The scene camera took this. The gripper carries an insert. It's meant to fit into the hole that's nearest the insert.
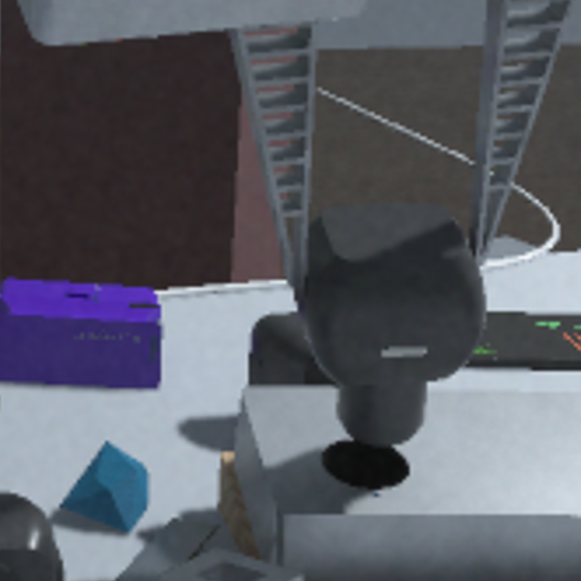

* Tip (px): (380, 424)
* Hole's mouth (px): (365, 463)
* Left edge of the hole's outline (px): (321, 455)
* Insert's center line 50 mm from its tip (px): (389, 274)
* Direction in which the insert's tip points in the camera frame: [-0.10, 0.73, 0.67]
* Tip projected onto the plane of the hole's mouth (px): (374, 456)
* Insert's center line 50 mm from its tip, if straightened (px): (405, 272)

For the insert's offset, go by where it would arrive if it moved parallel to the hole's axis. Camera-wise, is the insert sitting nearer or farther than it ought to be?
farther
